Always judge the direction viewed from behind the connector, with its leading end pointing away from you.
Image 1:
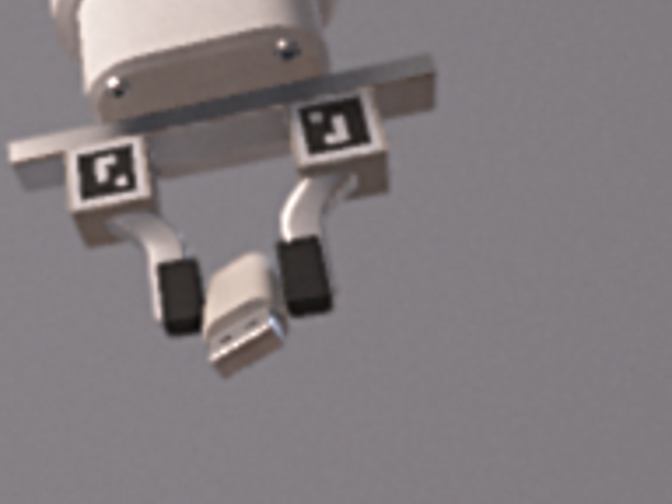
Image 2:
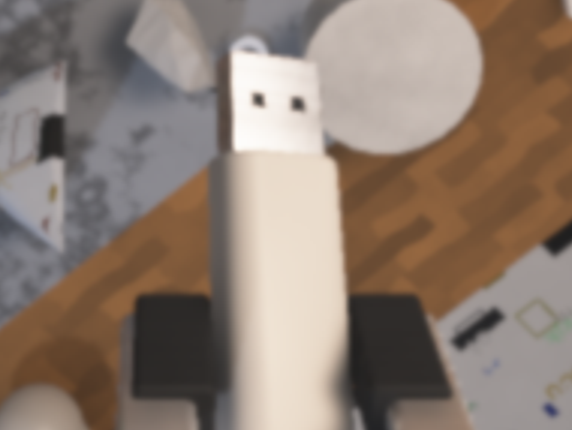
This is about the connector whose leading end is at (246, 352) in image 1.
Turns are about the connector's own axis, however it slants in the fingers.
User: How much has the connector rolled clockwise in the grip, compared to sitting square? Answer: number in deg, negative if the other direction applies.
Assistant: 23
